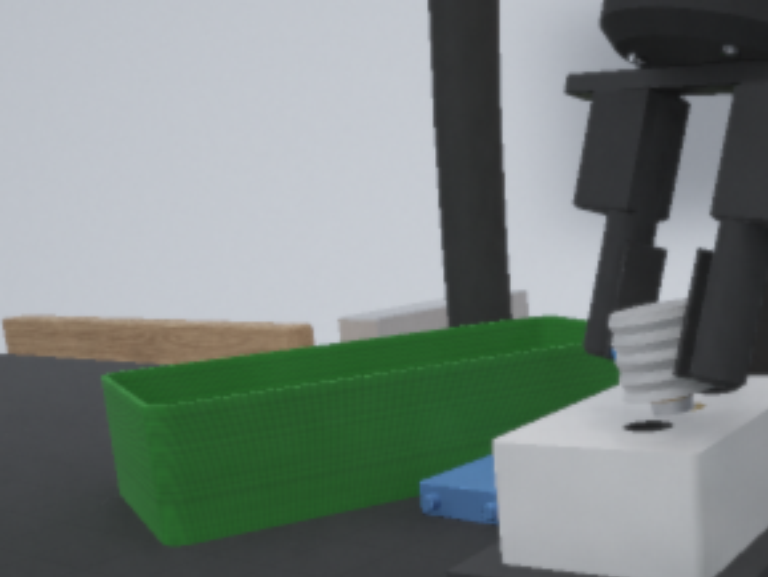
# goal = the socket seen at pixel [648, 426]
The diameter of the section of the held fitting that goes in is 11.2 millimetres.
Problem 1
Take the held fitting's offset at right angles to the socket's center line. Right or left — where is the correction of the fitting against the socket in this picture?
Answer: Left

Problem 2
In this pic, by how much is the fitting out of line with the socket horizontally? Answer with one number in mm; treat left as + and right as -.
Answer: -7 mm

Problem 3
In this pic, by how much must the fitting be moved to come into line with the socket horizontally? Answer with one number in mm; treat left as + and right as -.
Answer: +7 mm

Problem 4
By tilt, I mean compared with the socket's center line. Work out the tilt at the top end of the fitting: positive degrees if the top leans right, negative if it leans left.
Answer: -8°

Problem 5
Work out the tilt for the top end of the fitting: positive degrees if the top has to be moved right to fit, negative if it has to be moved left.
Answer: +8°
